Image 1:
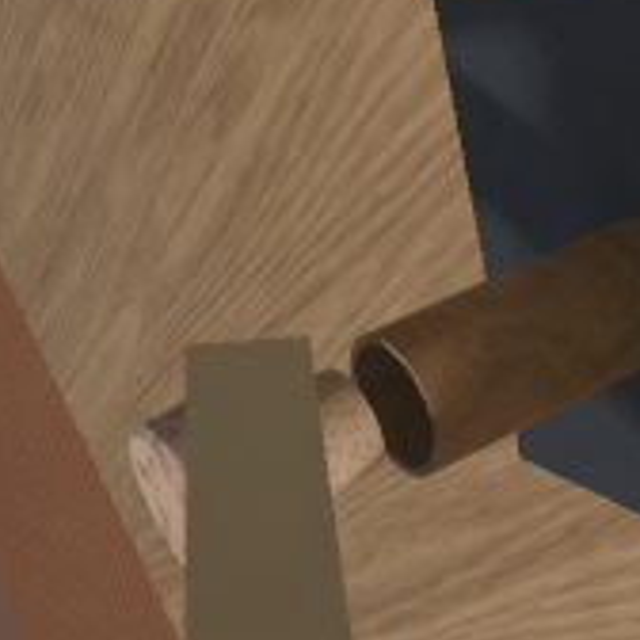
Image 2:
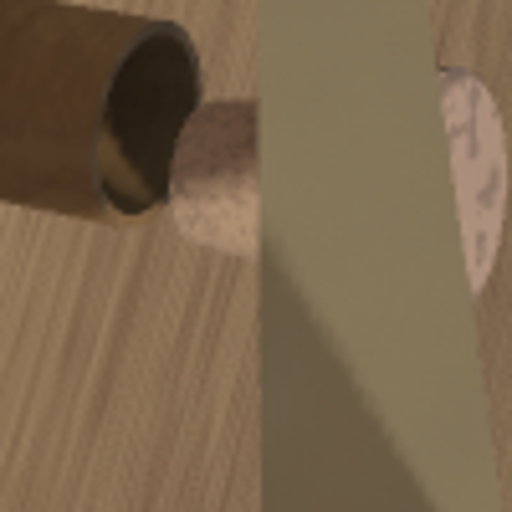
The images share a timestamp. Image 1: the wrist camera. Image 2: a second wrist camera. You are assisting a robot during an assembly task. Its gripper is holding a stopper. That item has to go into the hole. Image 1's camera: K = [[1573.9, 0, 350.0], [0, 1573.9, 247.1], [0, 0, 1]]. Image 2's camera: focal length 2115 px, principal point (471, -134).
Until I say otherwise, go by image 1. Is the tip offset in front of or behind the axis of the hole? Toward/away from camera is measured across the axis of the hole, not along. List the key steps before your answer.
Image 1: tip at (353, 416), hole at (393, 406)
Image 2: tip at (207, 173), hole at (149, 124)
Let g be the gap along the axis, d the offset away from image 1's camera, and s the offset downward in image 1
s ≈ -1.0 mm
In image 1 it looks 4.9 mm out along the axis: 0.9 g + 0.44 d = 4.9
In image 2 it looks 3.3 mm across the axis (down is positive): -0.97 d - 0.25 s = 3.3
Solving: g = 7.0 mm, d = -3.1 mm
So: in front

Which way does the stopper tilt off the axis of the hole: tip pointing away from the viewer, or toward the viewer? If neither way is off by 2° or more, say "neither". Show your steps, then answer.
If it were straight, the stopper would be seen about 66° from end-on
It's seen about 70° from end-on
Its back end leans 70 - 66 = 4° away from the viewer, so its tip points toward the viewer
So: toward

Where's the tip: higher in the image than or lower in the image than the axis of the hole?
higher

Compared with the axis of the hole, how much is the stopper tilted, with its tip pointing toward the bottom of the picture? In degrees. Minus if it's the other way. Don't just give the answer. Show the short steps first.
Tip at (353, 416)
20 mm back along its center line: (212, 494)
If it were straight, that would be at (210, 483)
The difference has a component of 11.0 px toward the bottom of the picture
At about 8.67 px/mm, that's 11.0 / 8.67 = 1.3 mm
Its back end leans asin(1.3 / 20) = 4° that way, so its tip points toward the top of the picture
So: -4
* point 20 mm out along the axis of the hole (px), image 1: (256, 470)
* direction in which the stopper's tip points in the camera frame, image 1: [0.82, -0.42, 0.39]
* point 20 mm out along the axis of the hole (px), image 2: (343, 162)
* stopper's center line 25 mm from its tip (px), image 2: (459, 198)
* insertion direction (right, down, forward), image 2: [-0.92, -0.12, 0.38]
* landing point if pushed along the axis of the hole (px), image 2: (142, 159)
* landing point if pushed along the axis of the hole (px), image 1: (399, 394)
